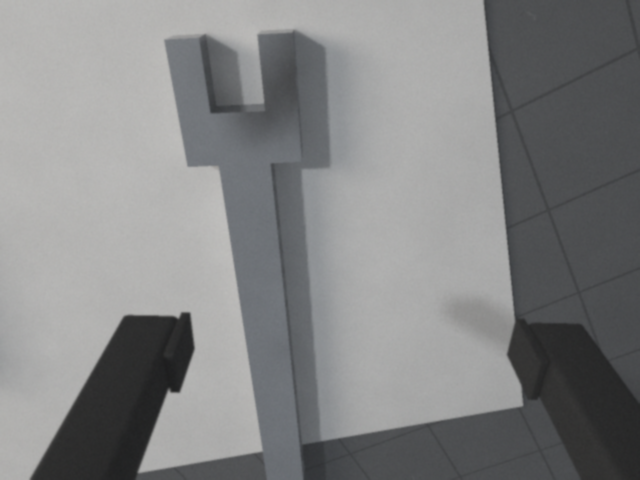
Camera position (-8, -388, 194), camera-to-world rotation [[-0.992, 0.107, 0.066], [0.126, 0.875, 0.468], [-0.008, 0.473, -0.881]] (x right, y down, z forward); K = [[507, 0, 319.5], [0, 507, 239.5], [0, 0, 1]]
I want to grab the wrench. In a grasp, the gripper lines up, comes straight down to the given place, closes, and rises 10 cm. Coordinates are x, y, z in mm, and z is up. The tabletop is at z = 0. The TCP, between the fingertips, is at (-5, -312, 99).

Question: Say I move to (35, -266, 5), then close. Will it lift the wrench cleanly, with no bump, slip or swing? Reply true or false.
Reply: true

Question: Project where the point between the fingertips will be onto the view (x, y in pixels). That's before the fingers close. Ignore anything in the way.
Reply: (262, 289)

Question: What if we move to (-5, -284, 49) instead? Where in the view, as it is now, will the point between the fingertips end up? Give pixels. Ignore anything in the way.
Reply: (352, 304)

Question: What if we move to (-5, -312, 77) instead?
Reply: (348, 282)

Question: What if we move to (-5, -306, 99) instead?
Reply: (354, 353)

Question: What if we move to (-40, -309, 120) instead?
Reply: (533, 396)

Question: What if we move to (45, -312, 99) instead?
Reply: (146, 352)

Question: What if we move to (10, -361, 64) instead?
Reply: (267, 100)

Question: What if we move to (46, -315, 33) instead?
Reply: (198, 221)

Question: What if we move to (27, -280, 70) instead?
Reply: (256, 363)
